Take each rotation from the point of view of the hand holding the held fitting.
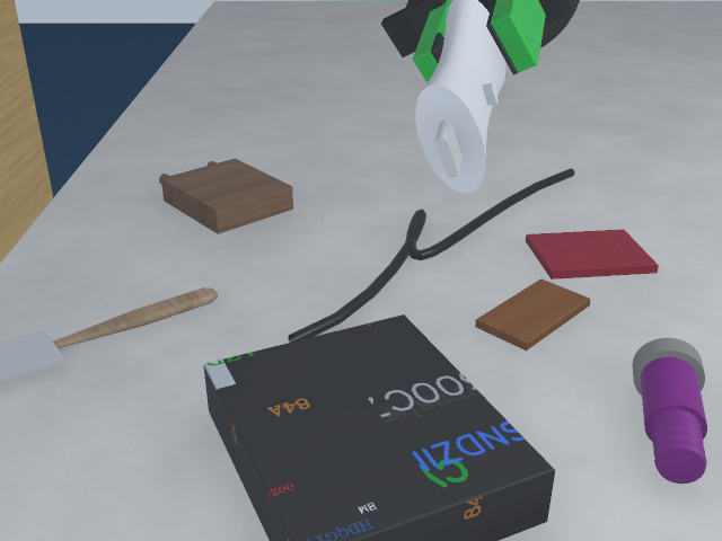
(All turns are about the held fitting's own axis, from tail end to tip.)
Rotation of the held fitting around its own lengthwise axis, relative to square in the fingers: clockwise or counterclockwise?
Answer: counterclockwise
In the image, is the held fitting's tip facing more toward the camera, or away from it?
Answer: toward
